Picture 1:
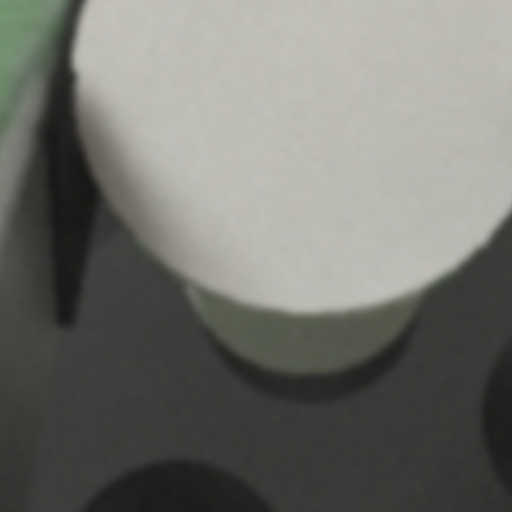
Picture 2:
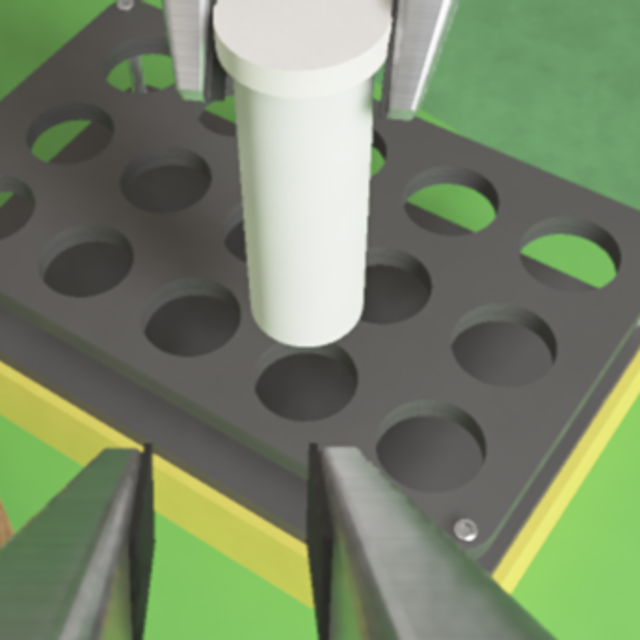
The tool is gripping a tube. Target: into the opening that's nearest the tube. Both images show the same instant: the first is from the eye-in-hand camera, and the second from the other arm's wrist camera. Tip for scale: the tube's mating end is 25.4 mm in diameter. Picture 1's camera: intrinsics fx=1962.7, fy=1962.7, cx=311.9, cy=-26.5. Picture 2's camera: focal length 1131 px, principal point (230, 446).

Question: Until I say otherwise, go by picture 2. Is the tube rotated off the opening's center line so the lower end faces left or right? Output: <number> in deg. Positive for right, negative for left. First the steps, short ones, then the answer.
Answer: Lower end at (306, 304)
50 mm back along its center line: (304, 139)
If it were straight, that would be at (305, 138)
The difference has a component of 1.1 px left
At about 5.21 px/mm, that's 1.1 / 5.21 = 0.2 mm
Its rear end leans asin(0.2 / 50) = 0° that way
=> 0
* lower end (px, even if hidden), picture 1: (306, 249)
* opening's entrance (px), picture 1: (310, 286)
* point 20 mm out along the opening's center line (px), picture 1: (310, 264)
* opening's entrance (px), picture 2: (305, 377)
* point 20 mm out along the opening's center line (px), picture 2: (304, 328)
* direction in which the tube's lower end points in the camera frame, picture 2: [0.07, 0.53, 0.85]
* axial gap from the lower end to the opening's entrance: 29.4 mm
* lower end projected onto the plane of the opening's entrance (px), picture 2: (307, 379)
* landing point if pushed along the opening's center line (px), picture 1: (306, 284)
